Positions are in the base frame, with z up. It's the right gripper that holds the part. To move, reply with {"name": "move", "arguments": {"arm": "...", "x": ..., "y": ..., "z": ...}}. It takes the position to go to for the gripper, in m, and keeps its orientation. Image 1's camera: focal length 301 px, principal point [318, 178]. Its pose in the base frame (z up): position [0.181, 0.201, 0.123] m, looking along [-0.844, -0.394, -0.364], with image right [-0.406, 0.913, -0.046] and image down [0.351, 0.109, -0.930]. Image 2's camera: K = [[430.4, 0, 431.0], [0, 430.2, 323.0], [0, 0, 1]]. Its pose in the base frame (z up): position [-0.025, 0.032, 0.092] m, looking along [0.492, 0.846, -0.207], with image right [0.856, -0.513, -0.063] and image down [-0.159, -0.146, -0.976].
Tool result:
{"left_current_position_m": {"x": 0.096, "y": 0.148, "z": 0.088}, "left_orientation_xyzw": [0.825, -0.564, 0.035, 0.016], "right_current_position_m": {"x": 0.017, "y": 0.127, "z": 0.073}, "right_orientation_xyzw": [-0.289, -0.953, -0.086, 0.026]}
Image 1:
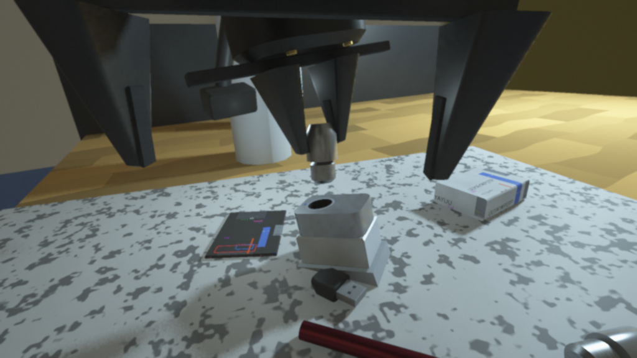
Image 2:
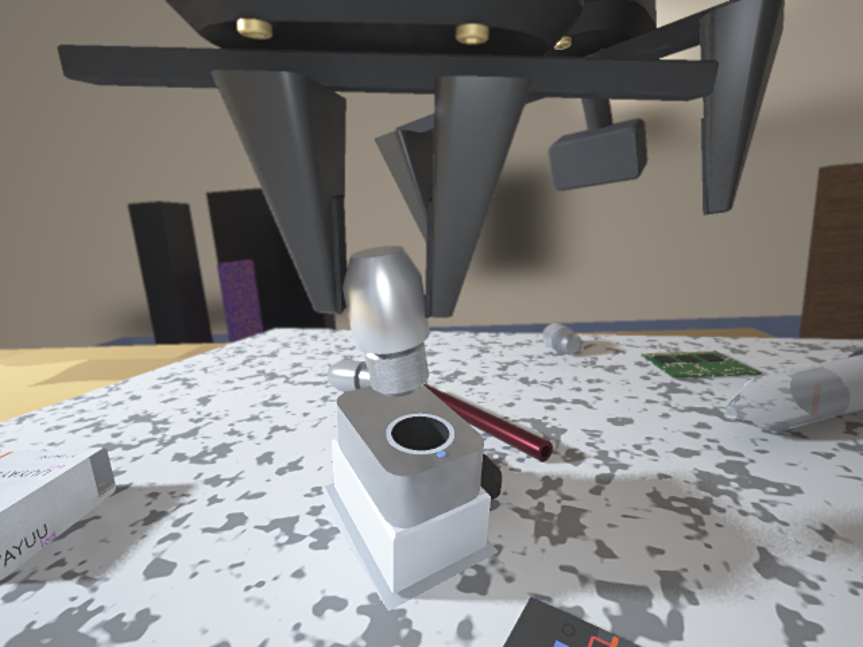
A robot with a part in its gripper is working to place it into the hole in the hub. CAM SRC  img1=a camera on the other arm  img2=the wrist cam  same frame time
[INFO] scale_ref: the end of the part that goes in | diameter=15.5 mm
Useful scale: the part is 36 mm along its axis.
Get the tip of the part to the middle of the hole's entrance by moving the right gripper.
{"name": "move", "arguments": {"arm": "right", "x": 0.021, "y": 0.125, "z": 0.059}}
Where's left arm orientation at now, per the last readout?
[0.825, -0.564, 0.035, 0.016]
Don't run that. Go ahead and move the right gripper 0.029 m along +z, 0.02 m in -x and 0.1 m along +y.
{"name": "move", "arguments": {"arm": "right", "x": -0.003, "y": 0.227, "z": 0.102}}
